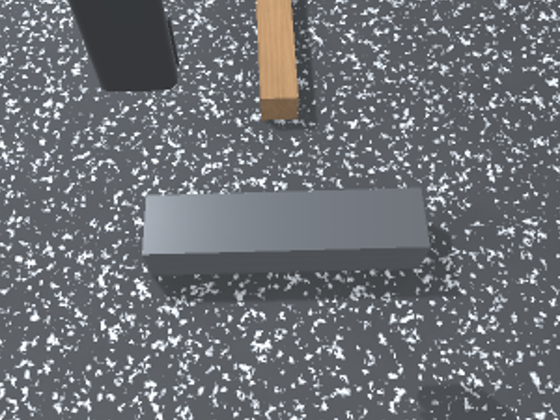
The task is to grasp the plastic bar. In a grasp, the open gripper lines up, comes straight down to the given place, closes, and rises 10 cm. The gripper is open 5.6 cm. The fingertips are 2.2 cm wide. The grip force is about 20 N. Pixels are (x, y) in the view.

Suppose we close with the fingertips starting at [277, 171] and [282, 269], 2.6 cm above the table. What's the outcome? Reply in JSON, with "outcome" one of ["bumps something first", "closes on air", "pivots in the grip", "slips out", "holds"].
{"outcome": "holds"}
